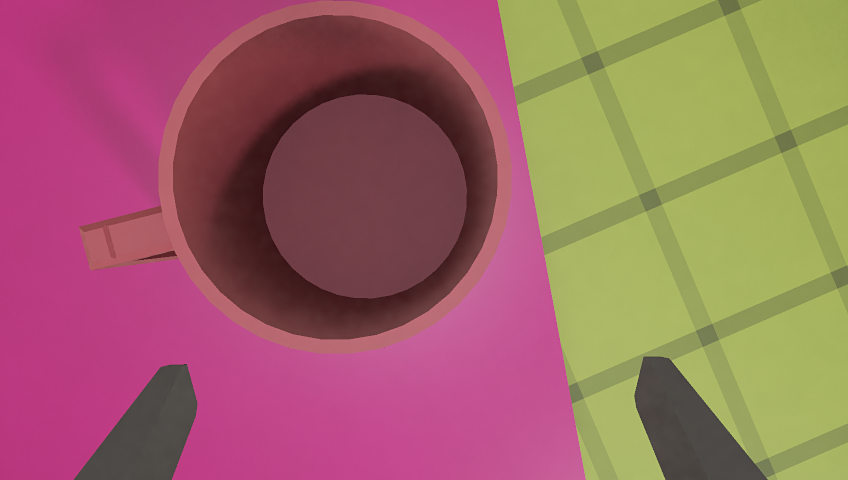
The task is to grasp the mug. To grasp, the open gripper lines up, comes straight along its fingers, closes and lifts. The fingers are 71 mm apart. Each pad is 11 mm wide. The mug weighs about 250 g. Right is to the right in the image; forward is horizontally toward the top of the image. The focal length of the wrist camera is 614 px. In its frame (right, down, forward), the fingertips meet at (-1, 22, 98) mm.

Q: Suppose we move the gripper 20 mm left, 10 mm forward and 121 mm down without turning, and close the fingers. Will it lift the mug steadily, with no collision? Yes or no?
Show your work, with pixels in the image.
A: Open fingertips: (260, 269) and (460, 266)
Their height above the table: 24 mm
Way in: a finger hits the mug at (461, 259).
Answer: No
